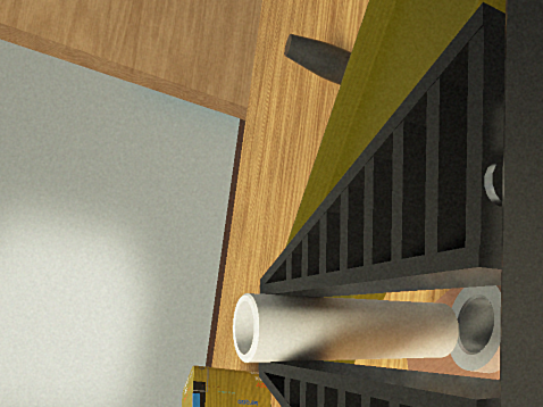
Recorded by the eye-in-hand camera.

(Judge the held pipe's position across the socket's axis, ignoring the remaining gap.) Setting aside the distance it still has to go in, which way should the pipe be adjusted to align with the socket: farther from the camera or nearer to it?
Nearer
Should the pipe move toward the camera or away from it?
toward
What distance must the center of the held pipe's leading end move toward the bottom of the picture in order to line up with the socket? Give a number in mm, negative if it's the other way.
-3.5
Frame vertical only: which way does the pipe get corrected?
Toward the top
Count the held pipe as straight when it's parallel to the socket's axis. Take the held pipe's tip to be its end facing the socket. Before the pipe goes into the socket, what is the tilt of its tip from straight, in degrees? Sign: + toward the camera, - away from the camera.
-7°
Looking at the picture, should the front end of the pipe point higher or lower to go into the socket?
lower
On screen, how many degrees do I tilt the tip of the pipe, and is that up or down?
7°, down
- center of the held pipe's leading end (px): [440, 330]
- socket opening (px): [474, 324]
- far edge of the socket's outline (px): [458, 321]
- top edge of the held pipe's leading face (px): [442, 303]
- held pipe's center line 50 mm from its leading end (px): [286, 328]
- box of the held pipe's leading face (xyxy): [423, 303, 458, 357]
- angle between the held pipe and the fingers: 90°
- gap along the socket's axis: 8.6 mm
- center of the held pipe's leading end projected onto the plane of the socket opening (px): [463, 334]
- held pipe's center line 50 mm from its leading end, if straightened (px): [280, 302]
